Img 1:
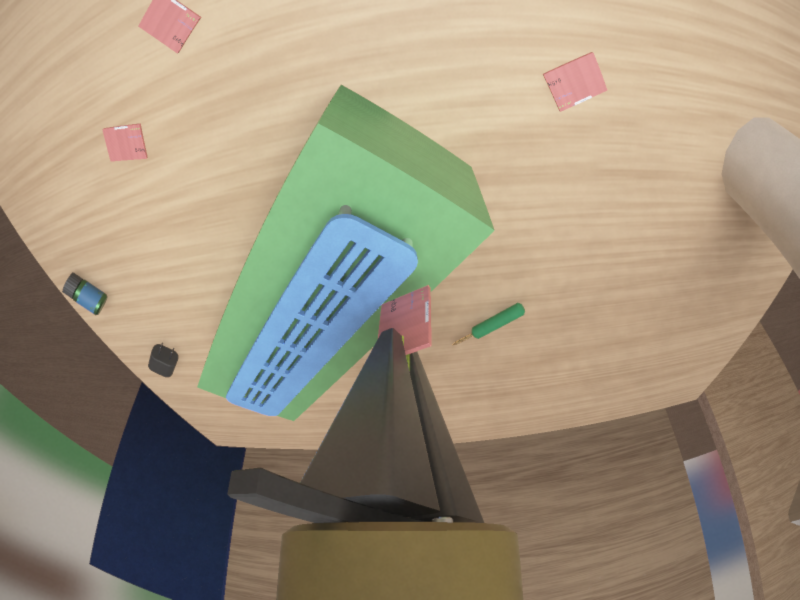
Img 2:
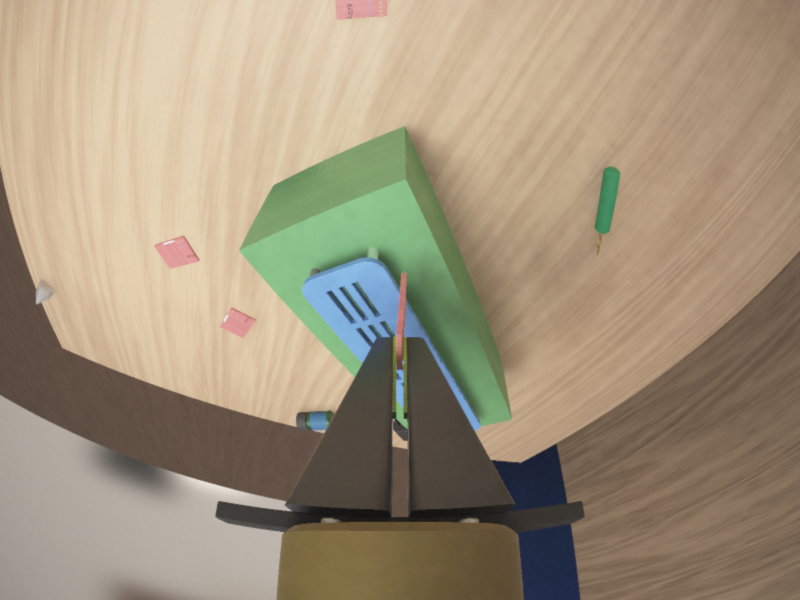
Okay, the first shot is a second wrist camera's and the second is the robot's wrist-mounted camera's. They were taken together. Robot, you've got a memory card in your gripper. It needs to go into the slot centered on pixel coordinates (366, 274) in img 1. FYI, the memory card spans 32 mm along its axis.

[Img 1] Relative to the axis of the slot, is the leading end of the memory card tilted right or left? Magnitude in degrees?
Right, 3.2°

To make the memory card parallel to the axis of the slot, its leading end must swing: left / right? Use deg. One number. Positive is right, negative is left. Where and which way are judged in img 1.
-3.2

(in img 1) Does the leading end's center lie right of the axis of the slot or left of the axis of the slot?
Right

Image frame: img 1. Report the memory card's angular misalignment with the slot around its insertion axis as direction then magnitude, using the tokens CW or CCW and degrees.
CW 23.4

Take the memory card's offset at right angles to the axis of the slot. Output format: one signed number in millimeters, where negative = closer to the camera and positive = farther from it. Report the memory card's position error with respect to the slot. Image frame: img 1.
9

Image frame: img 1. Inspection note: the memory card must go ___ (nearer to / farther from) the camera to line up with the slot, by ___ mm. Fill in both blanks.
Nearer to, 9 mm

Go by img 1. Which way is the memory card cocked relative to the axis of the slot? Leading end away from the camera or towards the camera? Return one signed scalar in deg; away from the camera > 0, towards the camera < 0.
+1.5
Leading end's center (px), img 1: (405, 296)
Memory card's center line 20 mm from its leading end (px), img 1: (403, 330)
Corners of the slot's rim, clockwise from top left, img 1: (378, 254), (384, 257), (355, 293), (349, 290)
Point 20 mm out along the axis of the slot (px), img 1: (363, 309)
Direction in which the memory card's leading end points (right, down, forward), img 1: [0.05, -0.70, 0.71]
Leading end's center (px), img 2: (403, 292)
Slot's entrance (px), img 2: (367, 300)
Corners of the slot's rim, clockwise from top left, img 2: (351, 284), (357, 282), (381, 316), (376, 317)
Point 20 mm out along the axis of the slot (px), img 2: (364, 334)
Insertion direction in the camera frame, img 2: [0.01, -0.72, 0.69]
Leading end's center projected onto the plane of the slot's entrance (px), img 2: (403, 286)
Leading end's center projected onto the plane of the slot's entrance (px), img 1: (405, 290)

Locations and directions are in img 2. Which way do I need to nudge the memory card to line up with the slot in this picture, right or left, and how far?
Left, 16 mm

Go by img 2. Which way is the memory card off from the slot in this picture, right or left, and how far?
Right, 16 mm
